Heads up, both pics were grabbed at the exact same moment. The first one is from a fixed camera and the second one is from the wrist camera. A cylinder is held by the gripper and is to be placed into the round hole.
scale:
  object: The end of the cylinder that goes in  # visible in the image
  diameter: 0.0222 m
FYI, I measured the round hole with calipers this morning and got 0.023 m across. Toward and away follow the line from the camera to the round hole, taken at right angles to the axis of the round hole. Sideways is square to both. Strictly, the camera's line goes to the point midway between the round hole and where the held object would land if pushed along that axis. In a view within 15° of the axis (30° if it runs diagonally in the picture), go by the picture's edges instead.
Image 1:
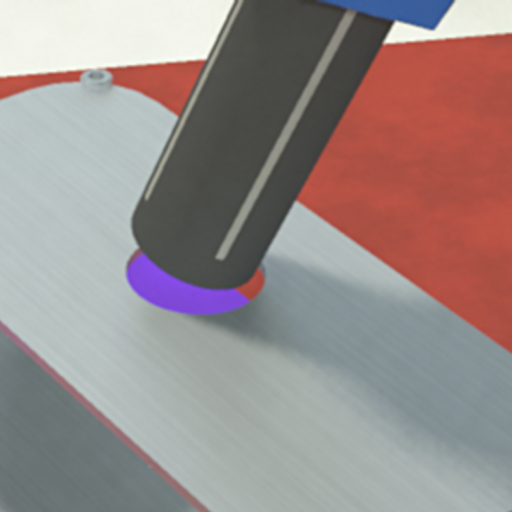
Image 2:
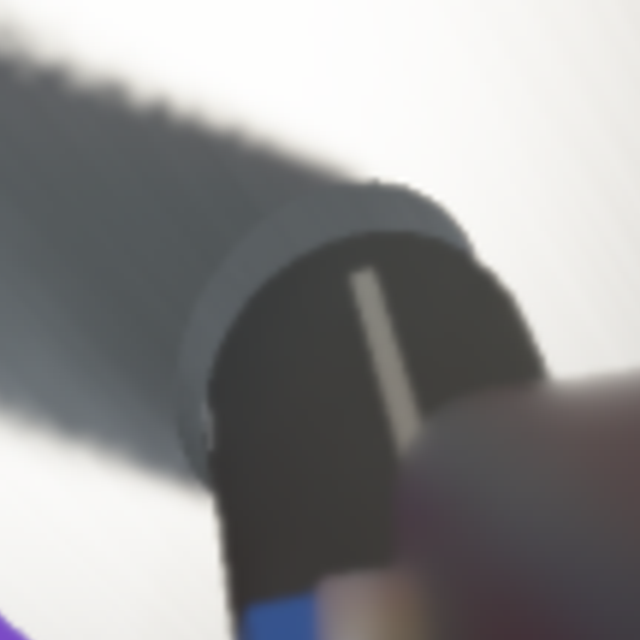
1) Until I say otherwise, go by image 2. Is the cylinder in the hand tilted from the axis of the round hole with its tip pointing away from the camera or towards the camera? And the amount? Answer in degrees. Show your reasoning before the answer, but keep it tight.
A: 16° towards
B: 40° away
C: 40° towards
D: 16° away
Tip at (370, 411)
10 mm back along its center line: (388, 475)
If it were straight, that would be at (438, 479)
The difference has a component of 34.8 px towards the camera
At about 12.53 px/mm, that's 34.8 / 12.53 = 2.8 mm
Its back end leans asin(2.8 / 10) = 16° that way, so its tip points away from the camera
Answer: D

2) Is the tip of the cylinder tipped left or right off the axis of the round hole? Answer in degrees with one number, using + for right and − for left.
11

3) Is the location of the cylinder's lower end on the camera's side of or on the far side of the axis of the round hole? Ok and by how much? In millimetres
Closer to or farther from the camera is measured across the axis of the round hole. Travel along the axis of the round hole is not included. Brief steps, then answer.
Image 2: tip at (370, 411), round hole at (332, 364)
Image 1: tip at (194, 241), round hole at (195, 272)
Let g be the gap along the axis, d the offset away from image 2's camera, and s the offset to the right in image 2
s ≈ -0.3 mm
In image 2 it looks 3.9 mm out along the axis: 0.58 g + 0.82 d = 3.9
In image 1 it looks 4.9 mm out along the axis: 0.81 g + 0.41 d - 0.41 s = 4.9
Solving: g = 5.4 mm, d = 0.9 mm
Answer: 0.9 mm to the far side
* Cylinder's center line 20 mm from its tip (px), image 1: (243, 147)
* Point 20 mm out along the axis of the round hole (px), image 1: (202, 167)
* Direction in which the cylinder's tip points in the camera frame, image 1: [-0.31, 0.63, 0.71]
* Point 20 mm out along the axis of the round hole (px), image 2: (467, 500)
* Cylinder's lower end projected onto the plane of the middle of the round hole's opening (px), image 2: (337, 377)
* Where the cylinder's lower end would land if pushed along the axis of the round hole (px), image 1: (192, 268)

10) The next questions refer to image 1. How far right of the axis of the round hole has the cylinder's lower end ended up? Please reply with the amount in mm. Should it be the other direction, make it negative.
-0.5
